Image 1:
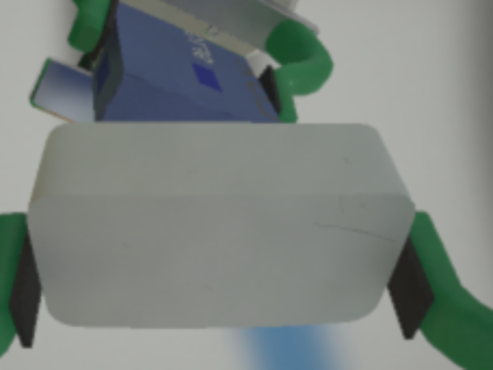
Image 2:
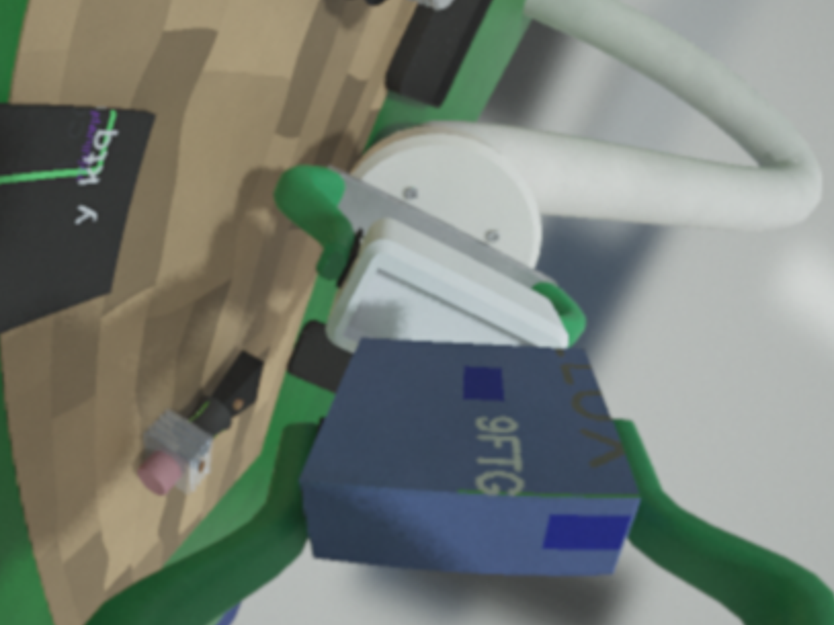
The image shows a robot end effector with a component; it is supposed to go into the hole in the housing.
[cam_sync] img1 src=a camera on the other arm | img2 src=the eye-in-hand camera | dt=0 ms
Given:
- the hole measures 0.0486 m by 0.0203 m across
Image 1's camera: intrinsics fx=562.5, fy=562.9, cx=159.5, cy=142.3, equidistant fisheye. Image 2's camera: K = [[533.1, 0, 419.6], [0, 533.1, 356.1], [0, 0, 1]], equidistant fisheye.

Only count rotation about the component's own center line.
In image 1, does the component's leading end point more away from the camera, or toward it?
Toward

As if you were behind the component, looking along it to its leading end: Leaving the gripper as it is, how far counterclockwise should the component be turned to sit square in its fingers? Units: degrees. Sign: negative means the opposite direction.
0.2
